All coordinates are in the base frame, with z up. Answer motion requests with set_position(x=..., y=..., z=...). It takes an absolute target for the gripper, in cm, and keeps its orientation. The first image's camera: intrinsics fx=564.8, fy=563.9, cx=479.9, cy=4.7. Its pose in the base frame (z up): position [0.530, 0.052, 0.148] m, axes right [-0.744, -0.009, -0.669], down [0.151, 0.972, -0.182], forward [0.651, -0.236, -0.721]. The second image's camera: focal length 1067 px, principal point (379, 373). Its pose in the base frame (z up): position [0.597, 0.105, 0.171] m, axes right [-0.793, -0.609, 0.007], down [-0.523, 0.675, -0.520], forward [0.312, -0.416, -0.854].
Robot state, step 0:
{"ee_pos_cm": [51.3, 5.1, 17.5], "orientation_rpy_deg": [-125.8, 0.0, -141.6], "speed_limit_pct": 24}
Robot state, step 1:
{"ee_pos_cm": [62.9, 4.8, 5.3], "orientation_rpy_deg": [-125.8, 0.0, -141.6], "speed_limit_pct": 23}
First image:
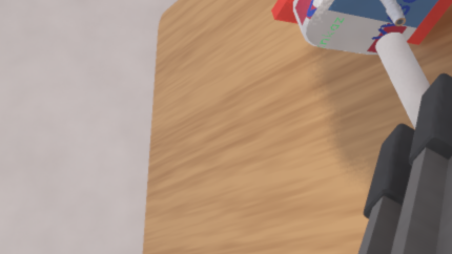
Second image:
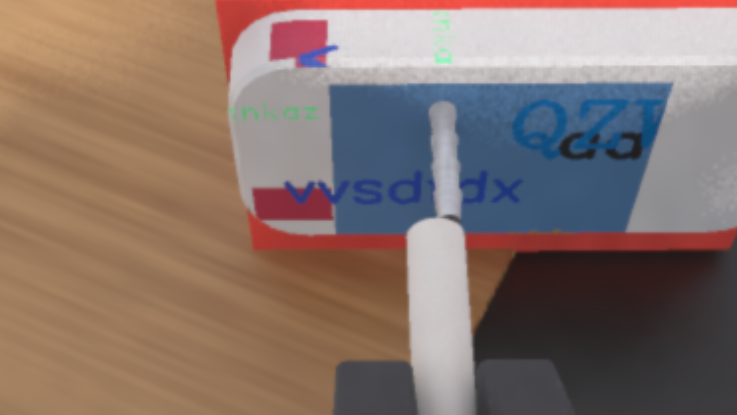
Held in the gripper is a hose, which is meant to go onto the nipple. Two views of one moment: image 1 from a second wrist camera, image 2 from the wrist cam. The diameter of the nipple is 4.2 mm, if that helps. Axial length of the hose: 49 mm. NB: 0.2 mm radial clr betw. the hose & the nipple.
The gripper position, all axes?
[62.9, 4.8, 5.3]
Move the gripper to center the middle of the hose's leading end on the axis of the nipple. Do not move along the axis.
set_position(x=62.7, y=4.6, z=4.8)
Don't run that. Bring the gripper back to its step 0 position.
set_position(x=51.3, y=5.1, z=17.5)
